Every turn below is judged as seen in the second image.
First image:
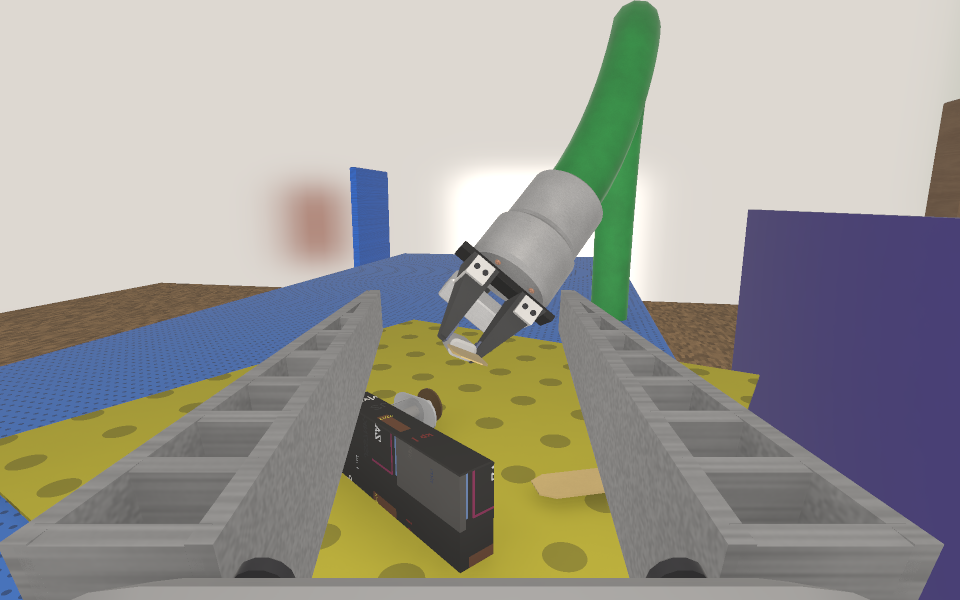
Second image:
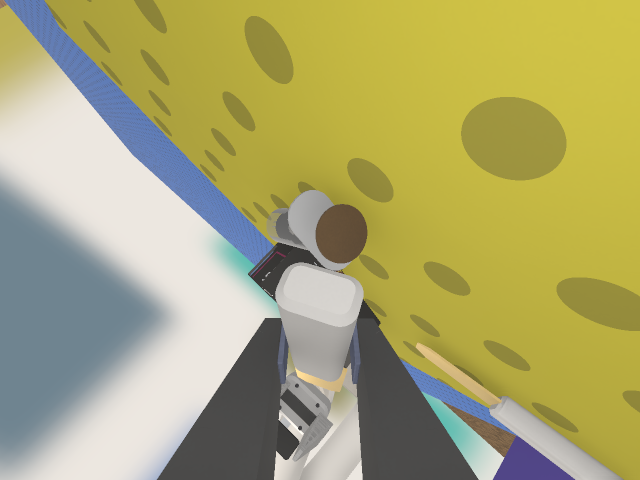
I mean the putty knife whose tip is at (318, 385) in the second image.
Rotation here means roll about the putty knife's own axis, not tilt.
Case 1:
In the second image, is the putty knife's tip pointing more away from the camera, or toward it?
Away
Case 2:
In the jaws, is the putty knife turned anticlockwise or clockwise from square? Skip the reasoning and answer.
Clockwise
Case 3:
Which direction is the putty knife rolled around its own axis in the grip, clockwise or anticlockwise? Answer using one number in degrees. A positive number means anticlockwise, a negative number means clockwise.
-18
